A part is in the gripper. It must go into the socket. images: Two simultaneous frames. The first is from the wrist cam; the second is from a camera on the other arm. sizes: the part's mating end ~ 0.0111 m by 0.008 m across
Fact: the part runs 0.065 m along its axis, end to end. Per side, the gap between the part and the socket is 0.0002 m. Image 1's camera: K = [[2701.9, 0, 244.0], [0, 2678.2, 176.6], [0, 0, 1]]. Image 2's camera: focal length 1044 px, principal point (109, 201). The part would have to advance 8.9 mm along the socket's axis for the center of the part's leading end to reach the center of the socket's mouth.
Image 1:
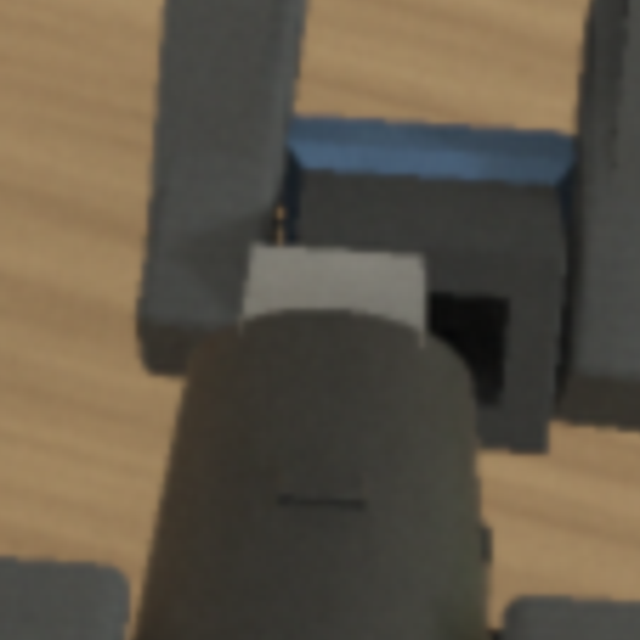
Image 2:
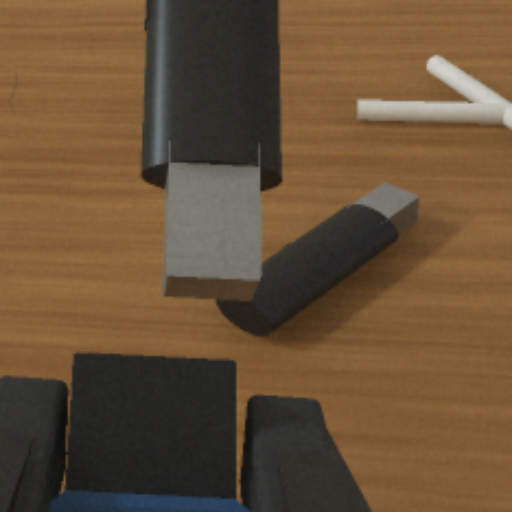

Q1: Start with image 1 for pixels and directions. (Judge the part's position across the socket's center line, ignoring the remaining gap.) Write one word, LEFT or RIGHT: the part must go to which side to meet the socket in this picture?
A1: RIGHT

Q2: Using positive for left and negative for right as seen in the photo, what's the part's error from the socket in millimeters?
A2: +6.1 mm

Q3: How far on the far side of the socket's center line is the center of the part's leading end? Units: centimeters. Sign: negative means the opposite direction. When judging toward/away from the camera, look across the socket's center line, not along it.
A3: -0.63

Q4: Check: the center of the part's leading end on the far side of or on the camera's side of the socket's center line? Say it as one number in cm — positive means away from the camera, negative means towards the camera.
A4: -0.63

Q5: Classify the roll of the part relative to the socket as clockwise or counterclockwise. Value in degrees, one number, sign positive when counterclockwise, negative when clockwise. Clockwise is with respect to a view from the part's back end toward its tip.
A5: 0

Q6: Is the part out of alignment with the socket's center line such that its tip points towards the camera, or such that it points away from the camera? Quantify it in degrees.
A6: 0°
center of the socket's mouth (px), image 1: (423, 347)
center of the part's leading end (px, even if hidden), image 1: (334, 304)
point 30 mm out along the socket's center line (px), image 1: (428, 529)
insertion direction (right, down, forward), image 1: [0.05, -0.30, 0.95]
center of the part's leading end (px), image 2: (210, 288)
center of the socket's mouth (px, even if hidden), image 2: (151, 372)
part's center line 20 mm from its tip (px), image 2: (211, 138)
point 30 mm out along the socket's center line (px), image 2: (158, 149)
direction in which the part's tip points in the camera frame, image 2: [-0.05, 0.92, -0.40]
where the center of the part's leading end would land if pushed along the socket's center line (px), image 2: (209, 361)
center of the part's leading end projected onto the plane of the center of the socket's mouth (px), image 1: (337, 260)

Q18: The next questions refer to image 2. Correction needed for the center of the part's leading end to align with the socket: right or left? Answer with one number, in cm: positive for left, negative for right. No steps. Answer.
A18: 0.68

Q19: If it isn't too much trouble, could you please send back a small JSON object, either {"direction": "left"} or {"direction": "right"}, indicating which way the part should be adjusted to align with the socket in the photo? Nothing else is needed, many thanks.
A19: {"direction": "left"}
